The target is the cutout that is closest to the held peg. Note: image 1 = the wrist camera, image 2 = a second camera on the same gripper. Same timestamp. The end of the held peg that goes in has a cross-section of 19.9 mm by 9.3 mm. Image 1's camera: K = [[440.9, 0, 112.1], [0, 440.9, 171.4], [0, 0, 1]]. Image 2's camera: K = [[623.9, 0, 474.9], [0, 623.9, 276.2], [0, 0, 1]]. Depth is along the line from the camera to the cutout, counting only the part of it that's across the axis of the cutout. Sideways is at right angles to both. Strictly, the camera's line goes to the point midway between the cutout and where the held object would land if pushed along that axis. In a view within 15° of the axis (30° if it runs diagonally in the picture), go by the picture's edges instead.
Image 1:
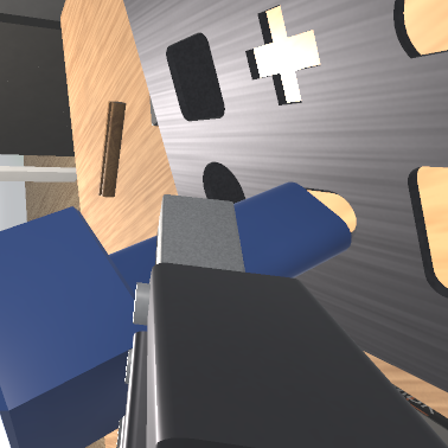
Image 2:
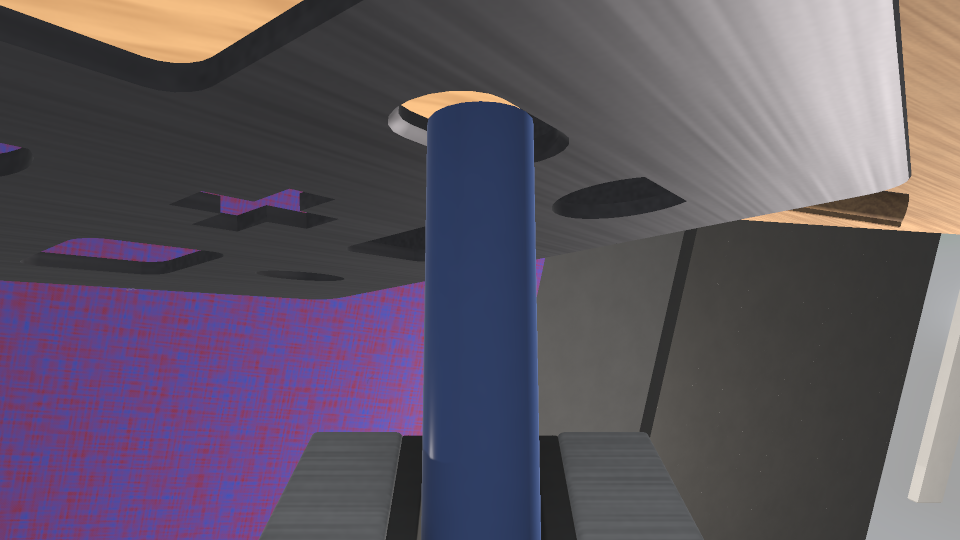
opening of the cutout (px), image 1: (314, 211)
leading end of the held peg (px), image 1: (313, 215)
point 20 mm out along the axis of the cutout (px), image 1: (244, 244)
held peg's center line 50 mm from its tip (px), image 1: (119, 304)
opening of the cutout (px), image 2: (485, 135)
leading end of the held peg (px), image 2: (479, 148)
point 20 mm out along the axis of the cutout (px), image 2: (502, 338)
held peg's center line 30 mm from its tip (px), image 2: (480, 473)
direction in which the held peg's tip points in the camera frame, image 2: [0.00, -0.98, 0.18]
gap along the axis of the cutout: 1.8 mm
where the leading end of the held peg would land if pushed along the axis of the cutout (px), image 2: (478, 131)
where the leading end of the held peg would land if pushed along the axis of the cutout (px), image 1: (319, 213)

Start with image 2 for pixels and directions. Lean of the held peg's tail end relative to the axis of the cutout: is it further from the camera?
no

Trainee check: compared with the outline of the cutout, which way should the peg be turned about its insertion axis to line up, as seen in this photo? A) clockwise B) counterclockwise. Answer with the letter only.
B

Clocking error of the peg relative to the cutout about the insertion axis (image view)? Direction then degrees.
CW 35.8 deg

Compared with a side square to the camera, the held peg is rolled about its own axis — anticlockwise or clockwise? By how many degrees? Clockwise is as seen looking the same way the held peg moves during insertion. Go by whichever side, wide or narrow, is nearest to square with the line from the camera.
clockwise, 0.4°

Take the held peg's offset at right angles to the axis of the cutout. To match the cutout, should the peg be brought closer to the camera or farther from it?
Farther

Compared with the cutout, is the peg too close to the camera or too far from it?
Too close

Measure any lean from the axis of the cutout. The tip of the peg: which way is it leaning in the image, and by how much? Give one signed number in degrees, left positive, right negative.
-4.5°

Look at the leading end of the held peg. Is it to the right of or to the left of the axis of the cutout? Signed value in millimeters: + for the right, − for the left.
-0.6

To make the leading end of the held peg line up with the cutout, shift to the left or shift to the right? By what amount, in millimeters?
right, 0.6 mm

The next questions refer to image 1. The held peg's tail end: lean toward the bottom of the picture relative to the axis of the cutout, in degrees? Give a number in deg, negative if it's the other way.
-0.5

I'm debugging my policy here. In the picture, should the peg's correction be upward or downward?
Upward

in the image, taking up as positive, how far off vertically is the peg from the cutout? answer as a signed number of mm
-0.6 mm

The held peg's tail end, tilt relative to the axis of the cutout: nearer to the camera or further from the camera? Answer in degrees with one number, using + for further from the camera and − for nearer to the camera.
-4.9
